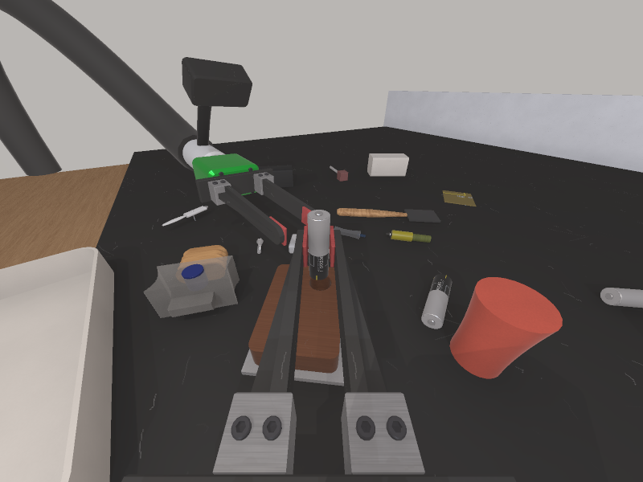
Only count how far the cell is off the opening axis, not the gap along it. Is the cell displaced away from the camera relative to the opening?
No

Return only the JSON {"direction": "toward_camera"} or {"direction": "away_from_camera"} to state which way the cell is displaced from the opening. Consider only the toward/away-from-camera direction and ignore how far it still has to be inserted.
{"direction": "toward_camera"}

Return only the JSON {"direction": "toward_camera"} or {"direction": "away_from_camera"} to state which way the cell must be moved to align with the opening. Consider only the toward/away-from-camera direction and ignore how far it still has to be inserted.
{"direction": "away_from_camera"}
